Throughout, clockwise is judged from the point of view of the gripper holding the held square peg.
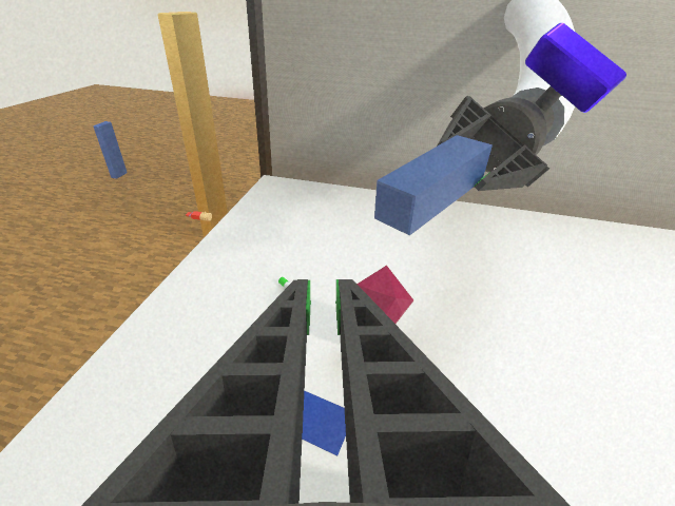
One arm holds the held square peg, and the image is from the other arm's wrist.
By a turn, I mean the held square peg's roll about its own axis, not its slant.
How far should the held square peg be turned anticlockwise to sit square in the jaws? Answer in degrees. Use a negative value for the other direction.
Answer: 27.1
